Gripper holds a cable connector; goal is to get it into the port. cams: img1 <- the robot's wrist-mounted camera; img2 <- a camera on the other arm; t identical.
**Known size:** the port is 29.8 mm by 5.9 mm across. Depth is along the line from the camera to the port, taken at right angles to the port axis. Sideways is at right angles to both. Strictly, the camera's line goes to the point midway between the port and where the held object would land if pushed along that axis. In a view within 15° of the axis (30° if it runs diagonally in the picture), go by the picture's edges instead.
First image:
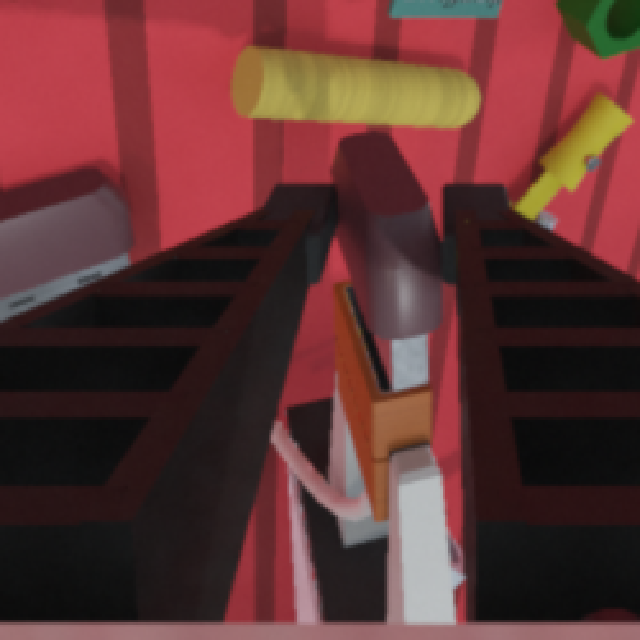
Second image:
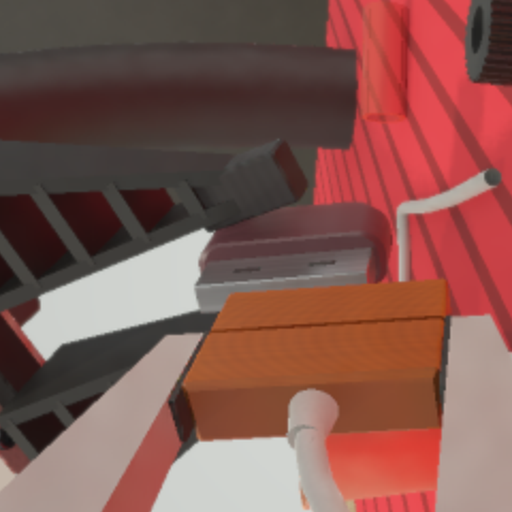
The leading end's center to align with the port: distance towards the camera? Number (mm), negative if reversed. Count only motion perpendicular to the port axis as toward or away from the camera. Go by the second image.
+6.3

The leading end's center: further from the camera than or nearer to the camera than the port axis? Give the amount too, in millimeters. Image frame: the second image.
6.3 mm further

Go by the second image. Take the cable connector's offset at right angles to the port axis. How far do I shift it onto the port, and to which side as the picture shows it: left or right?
9.9 mm to the right

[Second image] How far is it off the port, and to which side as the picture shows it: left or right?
9.9 mm to the left

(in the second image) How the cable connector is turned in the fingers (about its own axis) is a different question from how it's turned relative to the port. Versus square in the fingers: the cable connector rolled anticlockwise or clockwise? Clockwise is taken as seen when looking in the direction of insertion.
anticlockwise

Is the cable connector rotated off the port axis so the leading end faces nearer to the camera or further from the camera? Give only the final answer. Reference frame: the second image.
nearer
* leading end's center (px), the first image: (386, 323)
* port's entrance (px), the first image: (377, 331)
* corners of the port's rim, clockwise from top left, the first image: (344, 286), (374, 281), (417, 384), (381, 392)
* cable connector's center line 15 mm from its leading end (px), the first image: (383, 241)
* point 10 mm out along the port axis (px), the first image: (376, 281)
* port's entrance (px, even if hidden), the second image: (341, 313)
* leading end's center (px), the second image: (282, 293)
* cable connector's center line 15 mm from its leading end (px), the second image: (297, 254)
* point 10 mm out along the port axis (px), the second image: (350, 282)
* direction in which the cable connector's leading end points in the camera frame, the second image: [-0.01, 0.44, -0.90]
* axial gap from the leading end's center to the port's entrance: 10.1 mm
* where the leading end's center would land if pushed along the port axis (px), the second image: (268, 325)
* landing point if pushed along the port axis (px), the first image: (387, 377)

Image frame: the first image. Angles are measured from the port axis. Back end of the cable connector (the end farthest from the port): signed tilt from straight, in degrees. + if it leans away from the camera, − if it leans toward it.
-2°
